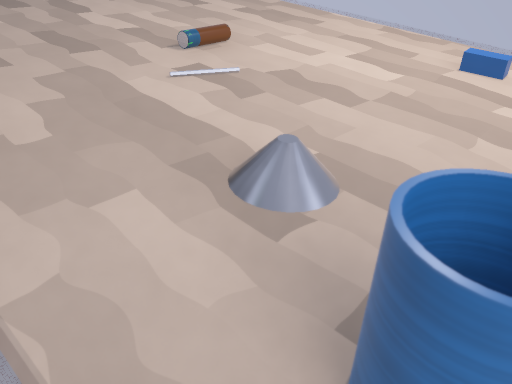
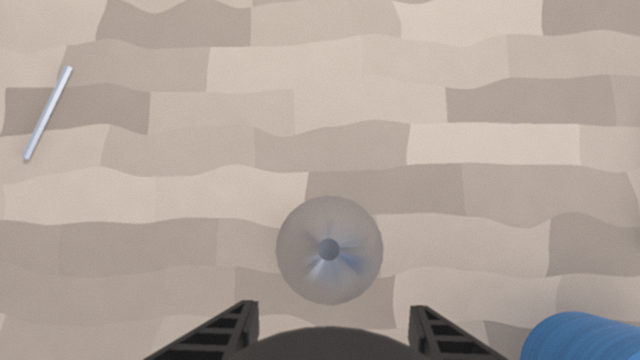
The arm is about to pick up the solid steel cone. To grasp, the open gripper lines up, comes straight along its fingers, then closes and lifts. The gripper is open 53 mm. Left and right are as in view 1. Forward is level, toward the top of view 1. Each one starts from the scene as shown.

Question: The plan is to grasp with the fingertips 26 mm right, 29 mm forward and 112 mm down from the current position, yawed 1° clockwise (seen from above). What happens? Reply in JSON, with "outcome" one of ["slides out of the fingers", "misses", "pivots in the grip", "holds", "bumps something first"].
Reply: {"outcome": "slides out of the fingers"}

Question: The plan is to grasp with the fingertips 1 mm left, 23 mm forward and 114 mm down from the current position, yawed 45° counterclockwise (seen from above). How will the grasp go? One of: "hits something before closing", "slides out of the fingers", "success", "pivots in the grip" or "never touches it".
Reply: hits something before closing
